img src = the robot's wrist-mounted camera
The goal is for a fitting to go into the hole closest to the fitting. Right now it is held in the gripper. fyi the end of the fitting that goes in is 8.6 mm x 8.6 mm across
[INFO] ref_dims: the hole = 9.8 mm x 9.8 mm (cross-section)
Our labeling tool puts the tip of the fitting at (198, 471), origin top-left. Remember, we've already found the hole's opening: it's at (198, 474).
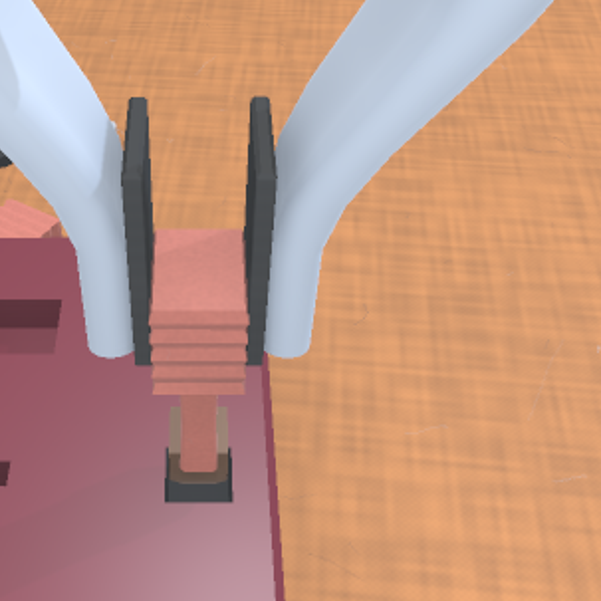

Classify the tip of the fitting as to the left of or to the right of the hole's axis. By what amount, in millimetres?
0 mm
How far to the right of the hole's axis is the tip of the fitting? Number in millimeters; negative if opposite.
0
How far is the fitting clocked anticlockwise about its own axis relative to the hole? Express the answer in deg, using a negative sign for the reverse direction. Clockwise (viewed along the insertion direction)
0
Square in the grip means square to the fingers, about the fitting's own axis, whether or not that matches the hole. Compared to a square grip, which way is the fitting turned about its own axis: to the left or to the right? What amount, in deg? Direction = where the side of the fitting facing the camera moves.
0°
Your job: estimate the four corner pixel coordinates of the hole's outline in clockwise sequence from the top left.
(168, 448), (229, 449), (230, 500), (166, 500)
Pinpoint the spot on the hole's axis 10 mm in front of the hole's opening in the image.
(198, 435)
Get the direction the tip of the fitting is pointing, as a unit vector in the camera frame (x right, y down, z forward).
[0.02, 0.68, 0.73]
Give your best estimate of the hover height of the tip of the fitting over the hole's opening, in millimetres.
1
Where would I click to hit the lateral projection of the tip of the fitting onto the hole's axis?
(198, 471)
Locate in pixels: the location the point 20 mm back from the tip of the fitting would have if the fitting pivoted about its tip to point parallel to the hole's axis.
(198, 388)
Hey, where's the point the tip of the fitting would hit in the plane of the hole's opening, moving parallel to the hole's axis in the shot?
(198, 474)
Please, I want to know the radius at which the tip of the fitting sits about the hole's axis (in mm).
0
